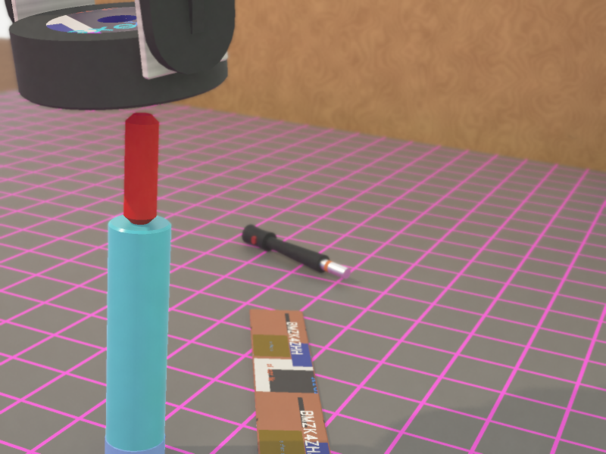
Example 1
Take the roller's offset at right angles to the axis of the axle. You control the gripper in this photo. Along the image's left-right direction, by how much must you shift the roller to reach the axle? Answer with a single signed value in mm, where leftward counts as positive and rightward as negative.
-4 mm
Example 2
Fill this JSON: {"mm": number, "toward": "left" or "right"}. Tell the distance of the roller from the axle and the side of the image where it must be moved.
{"mm": 4, "toward": "right"}
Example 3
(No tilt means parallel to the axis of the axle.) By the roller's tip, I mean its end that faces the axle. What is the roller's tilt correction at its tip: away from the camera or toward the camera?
The tip needs 4° toward the camera.
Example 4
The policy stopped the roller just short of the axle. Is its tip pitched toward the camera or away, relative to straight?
Its tip is pitched away from the camera.
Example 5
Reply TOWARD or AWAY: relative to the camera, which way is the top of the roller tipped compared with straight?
TOWARD
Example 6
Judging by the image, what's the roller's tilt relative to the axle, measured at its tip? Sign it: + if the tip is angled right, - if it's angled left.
7°
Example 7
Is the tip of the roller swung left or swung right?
It's swung right.
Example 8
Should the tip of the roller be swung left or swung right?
It should be swung left.
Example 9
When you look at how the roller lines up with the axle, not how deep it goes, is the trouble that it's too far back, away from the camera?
No
